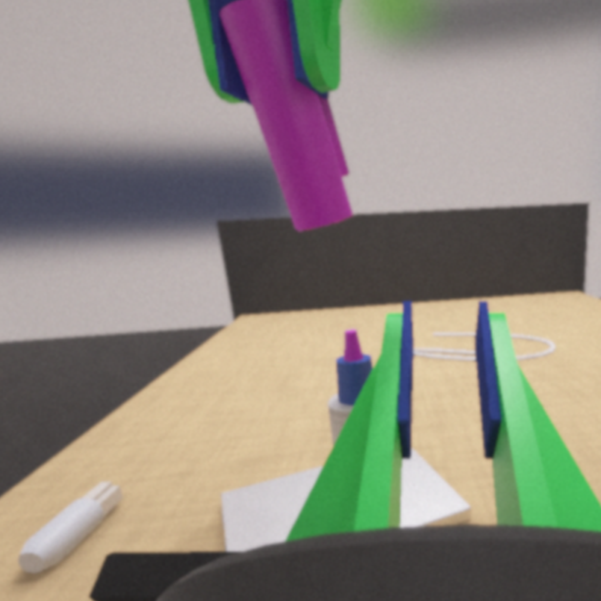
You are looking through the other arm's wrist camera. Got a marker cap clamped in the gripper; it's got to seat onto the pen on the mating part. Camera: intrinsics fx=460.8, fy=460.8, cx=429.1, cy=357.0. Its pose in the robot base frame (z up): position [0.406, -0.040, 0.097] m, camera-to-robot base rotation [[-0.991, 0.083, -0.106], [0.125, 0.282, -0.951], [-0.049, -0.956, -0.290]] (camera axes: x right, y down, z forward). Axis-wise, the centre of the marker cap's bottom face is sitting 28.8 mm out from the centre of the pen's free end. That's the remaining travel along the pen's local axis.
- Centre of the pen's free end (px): (350, 330)
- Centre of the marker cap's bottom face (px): (324, 222)
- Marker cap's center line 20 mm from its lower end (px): (298, 140)
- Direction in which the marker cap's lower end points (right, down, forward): [0.23, 0.87, 0.43]
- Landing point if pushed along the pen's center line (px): (336, 328)
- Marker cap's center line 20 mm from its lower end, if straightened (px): (315, 139)

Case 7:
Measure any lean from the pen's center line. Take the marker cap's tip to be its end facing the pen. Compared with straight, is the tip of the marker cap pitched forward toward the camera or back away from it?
The tip is pitched back away from the camera.

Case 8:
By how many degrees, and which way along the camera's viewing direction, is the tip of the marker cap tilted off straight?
7° away from the camera

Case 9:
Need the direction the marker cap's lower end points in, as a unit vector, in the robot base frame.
[-0.20, -0.13, -0.97]

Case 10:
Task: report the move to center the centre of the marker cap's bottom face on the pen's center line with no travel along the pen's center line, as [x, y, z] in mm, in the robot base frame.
[-4.2, 4.6, 0.0]

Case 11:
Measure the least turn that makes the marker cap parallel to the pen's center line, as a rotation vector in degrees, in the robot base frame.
[8, -11, 0]
